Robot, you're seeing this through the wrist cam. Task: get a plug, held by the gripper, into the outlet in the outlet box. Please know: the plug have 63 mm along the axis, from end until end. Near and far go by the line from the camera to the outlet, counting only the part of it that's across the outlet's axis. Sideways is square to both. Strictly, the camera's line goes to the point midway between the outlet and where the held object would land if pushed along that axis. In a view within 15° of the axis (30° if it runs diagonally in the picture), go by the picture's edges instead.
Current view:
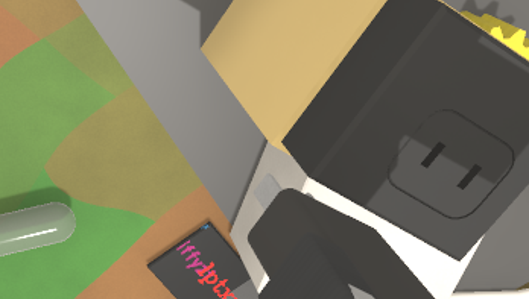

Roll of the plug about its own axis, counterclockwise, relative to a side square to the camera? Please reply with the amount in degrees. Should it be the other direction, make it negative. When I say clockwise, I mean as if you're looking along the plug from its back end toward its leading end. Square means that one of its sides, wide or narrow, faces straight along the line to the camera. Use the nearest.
24
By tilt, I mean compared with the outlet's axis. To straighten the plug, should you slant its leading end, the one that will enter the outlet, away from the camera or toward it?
away
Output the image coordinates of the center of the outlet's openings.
(451, 166)
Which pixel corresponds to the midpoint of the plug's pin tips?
(281, 192)
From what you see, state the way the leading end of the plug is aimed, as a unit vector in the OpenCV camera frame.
[-0.13, -0.42, 0.90]
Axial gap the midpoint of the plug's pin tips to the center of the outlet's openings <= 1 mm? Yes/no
yes
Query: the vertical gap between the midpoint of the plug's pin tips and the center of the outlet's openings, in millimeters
0.6
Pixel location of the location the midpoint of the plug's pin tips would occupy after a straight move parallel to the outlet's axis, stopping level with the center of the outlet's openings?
(281, 191)
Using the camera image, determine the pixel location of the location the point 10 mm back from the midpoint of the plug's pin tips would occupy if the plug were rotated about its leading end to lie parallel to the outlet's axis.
(295, 212)
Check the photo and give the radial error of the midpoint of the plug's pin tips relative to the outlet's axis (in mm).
43.7
